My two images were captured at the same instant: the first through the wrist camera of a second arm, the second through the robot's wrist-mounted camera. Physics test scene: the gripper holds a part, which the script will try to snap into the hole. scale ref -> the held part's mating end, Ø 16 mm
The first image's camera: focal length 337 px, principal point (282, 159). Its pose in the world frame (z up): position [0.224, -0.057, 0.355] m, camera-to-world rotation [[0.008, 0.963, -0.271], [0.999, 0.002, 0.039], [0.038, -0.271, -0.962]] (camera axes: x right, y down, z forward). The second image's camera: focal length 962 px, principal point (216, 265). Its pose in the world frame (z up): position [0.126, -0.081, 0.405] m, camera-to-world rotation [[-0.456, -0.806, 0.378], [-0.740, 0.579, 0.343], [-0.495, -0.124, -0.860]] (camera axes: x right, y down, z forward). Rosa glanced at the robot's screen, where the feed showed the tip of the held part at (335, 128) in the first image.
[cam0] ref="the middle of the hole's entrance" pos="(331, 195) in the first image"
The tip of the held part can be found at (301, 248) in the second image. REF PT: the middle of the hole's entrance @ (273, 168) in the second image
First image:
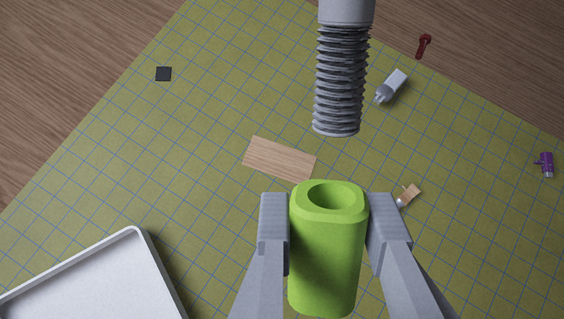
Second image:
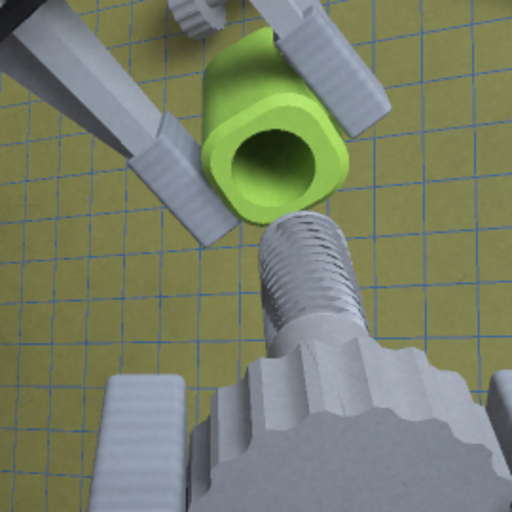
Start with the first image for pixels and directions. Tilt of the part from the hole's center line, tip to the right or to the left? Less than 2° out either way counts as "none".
none
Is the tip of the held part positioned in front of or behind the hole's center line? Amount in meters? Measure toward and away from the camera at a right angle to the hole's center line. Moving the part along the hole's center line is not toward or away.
0.0068 m behind
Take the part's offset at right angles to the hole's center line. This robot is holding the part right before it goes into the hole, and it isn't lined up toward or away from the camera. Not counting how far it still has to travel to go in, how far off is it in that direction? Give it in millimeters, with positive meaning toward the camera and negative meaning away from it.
-6.8 mm
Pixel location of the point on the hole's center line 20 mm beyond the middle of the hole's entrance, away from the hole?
(336, 141)
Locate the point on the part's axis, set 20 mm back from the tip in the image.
(341, 66)
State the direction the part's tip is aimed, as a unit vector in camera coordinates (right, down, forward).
[-0.01, 0.89, 0.45]
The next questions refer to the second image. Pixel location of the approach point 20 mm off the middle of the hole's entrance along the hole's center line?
(280, 216)
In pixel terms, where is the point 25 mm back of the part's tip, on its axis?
(315, 328)
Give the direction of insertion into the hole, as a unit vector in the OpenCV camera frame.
[-0.01, -0.50, 0.86]
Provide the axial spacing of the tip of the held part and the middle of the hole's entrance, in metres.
0.0214
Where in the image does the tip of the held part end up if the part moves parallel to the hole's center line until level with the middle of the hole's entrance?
(292, 195)
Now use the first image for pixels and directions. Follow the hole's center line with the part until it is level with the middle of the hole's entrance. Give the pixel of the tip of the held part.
(330, 184)
